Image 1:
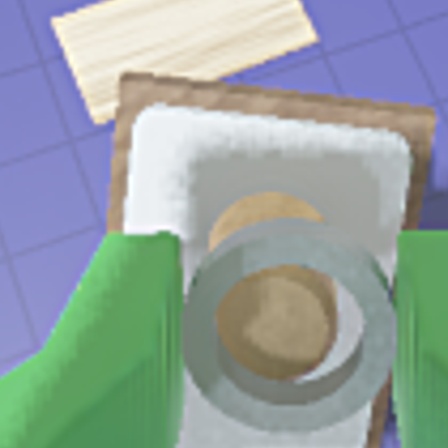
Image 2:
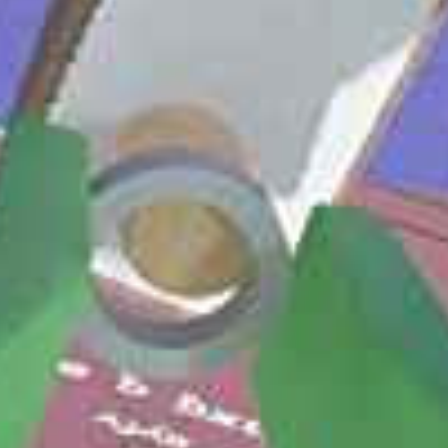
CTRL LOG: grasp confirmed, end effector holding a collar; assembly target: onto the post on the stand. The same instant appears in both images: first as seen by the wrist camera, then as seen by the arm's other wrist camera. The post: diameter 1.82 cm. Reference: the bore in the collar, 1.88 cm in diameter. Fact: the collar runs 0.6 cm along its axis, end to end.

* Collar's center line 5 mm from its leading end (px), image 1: (288, 333)
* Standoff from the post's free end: 1 mm
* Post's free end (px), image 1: (268, 330)
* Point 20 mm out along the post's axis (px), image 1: (265, 420)
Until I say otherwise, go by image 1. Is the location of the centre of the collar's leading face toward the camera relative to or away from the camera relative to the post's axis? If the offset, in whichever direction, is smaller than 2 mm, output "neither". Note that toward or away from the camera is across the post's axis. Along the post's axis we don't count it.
Toward
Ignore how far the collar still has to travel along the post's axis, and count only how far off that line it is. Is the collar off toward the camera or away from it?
toward
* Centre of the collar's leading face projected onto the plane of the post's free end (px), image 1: (290, 311)
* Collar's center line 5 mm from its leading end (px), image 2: (173, 272)
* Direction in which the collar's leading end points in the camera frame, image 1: [0.00, -0.25, 0.97]
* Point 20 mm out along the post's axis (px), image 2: (220, 311)
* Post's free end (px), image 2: (198, 234)
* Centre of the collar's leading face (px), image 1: (290, 315)
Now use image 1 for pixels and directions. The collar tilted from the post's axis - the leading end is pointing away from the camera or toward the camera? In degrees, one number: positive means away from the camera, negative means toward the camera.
3.2
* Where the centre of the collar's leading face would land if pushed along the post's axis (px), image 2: (168, 248)
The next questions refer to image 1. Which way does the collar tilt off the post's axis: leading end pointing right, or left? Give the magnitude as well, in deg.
Right, 2.0°
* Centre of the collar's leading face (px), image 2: (169, 252)
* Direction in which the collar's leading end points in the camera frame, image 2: [-0.04, -0.35, 0.94]
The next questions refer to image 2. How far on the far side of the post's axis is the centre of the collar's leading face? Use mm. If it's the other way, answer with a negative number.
1
